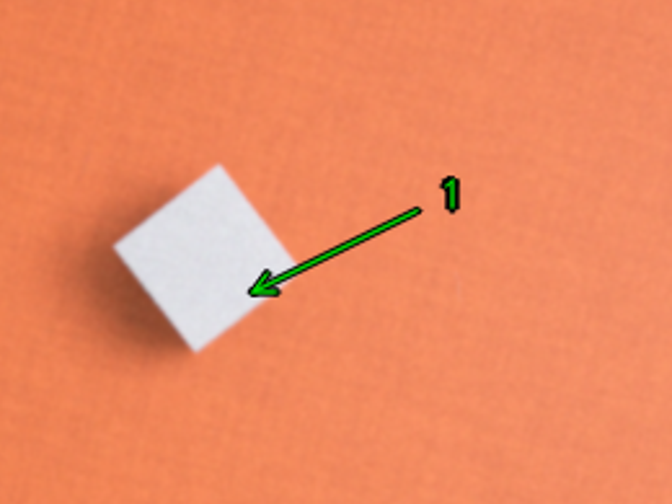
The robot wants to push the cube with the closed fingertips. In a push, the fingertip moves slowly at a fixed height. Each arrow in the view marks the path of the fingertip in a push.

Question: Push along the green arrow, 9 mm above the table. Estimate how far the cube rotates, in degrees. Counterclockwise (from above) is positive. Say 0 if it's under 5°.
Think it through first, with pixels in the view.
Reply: The push goes from [417, 210] to [253, 291].
In the view, it goes mostly left.
The center of mass is at [206, 264].
The push's line passes below the center of mass.
Pushing left, below the center of mass, turns it clockwise.
Answer: -37
